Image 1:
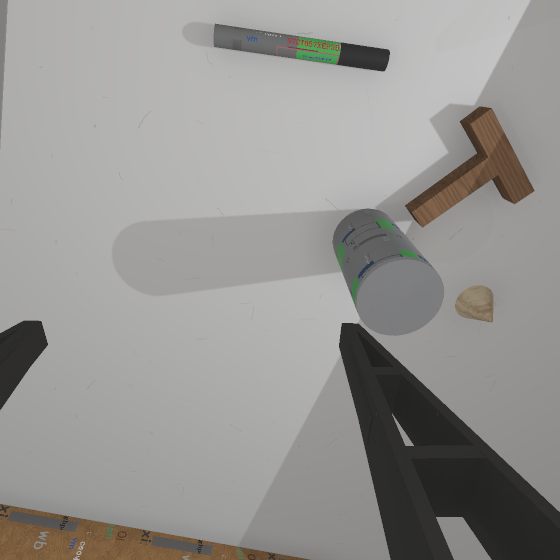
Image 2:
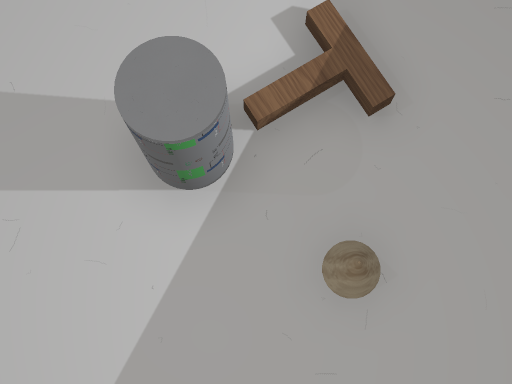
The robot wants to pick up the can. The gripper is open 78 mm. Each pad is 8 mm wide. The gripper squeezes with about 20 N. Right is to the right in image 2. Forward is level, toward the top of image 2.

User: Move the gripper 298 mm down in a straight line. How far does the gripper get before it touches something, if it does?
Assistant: About 292 mm
